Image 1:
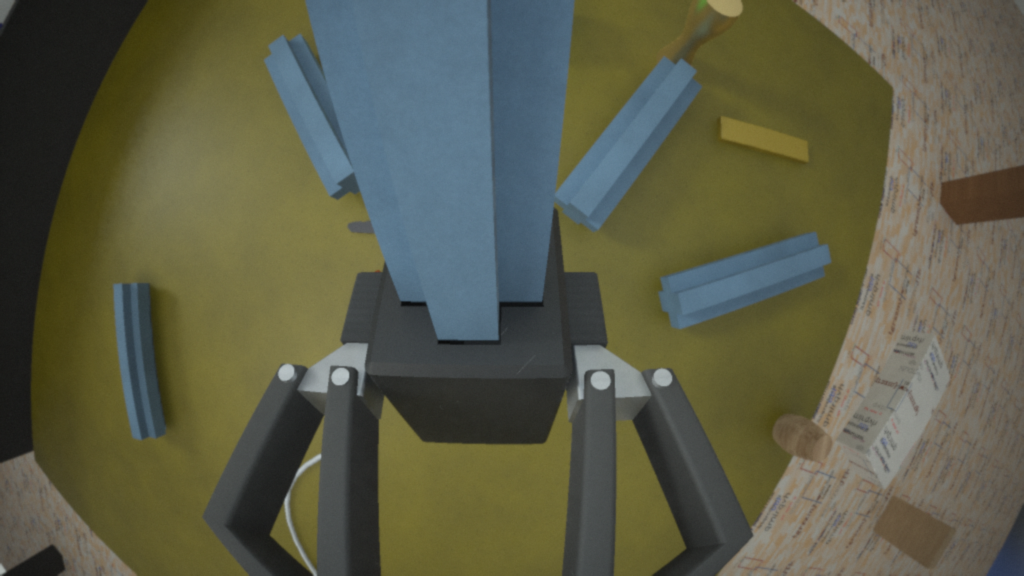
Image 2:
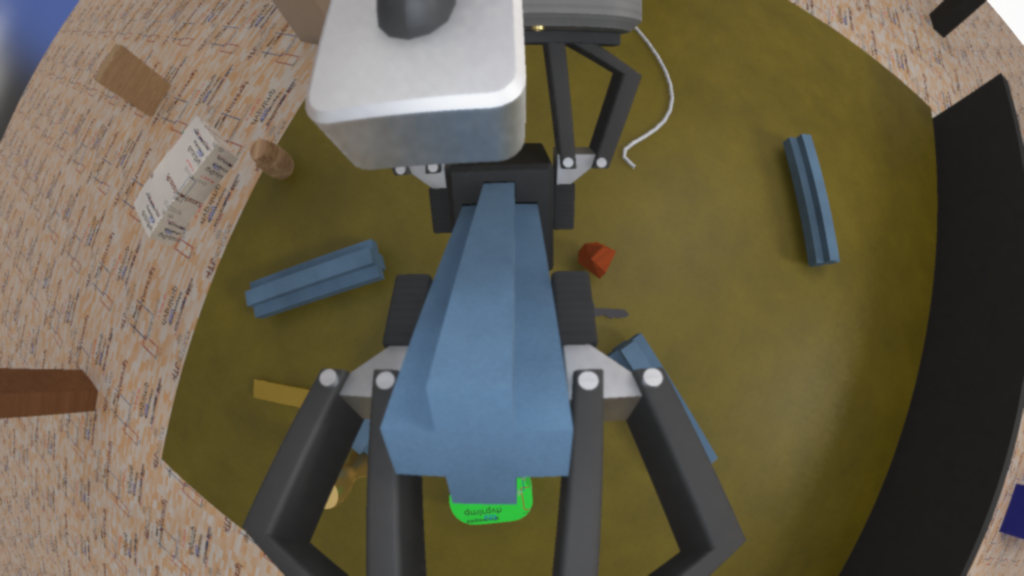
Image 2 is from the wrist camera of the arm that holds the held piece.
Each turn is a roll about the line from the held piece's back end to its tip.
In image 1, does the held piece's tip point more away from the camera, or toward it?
away

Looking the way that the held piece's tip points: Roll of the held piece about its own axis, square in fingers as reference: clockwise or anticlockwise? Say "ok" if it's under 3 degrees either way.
ok
